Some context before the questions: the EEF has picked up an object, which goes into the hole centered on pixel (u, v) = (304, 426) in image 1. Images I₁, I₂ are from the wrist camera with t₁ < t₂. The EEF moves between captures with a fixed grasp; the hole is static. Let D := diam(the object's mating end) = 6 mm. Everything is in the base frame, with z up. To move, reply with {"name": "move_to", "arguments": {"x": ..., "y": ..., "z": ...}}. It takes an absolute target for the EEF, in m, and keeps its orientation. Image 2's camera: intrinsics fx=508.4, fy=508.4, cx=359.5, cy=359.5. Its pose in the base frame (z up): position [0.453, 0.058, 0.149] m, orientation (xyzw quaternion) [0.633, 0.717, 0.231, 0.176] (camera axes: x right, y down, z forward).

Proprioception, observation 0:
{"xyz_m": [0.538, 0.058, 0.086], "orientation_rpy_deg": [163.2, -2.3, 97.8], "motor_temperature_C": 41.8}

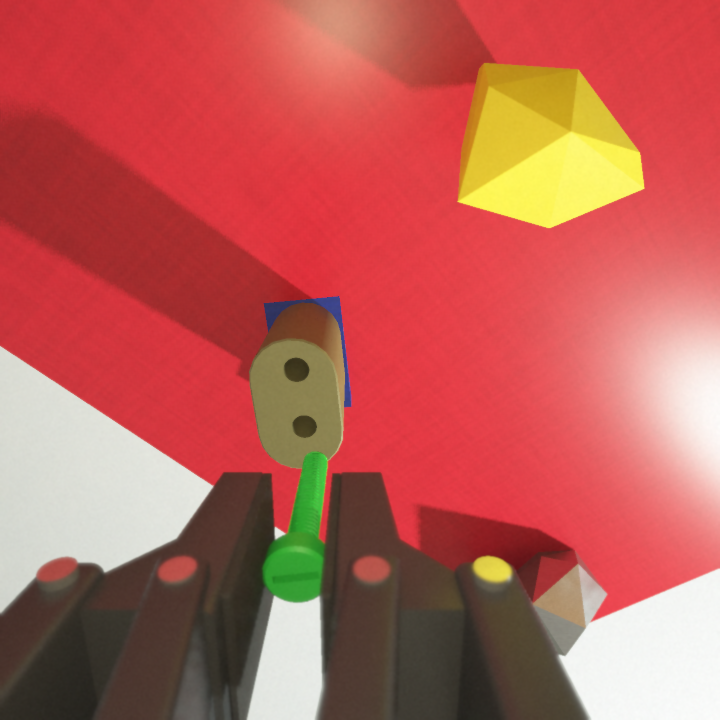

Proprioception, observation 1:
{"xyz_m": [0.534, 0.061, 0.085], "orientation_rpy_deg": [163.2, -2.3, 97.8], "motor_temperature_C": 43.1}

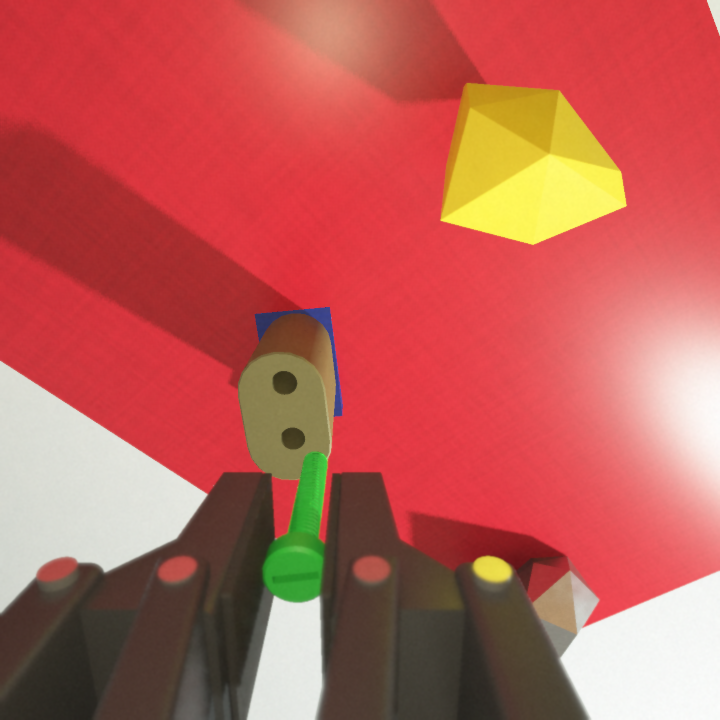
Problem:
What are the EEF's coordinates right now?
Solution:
[0.534, 0.061, 0.085]

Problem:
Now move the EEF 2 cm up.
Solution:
{"name": "move_to", "arguments": {"x": 0.534, "y": 0.061, "z": 0.105}}
